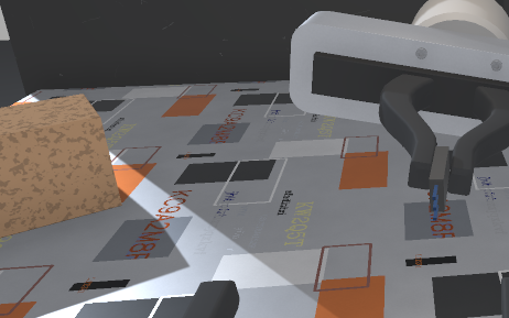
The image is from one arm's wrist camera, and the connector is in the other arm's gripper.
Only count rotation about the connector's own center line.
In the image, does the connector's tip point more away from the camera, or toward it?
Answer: Toward
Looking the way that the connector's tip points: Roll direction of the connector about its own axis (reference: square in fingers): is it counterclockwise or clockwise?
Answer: Clockwise
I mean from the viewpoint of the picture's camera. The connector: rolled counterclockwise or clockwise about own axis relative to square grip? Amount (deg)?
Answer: 9° counterclockwise
